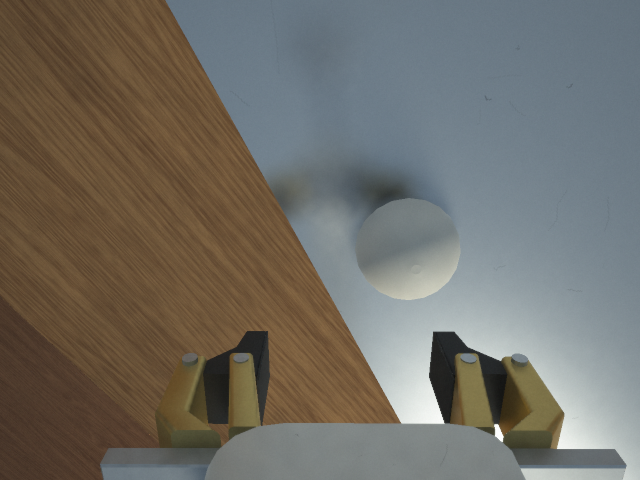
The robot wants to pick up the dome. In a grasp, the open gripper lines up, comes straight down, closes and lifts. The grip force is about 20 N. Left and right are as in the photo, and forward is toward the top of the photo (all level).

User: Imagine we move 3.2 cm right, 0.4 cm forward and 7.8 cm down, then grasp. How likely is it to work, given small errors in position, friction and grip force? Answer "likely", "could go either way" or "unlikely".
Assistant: likely

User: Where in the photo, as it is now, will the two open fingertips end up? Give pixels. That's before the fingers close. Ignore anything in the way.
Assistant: [350, 253] and [464, 254]

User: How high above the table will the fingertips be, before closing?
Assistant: 0.4 cm

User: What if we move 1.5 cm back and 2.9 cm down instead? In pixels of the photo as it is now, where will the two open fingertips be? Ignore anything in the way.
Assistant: [277, 343] and [412, 343]

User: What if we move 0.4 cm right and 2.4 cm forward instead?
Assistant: [279, 292] and [450, 292]

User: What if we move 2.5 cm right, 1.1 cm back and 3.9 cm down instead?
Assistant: [338, 322] and [468, 323]

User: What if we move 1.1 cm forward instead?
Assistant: [267, 324] and [433, 325]

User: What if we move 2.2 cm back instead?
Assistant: [271, 405] and [425, 405]

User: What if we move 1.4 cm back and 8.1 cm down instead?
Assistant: [285, 286] and [394, 286]
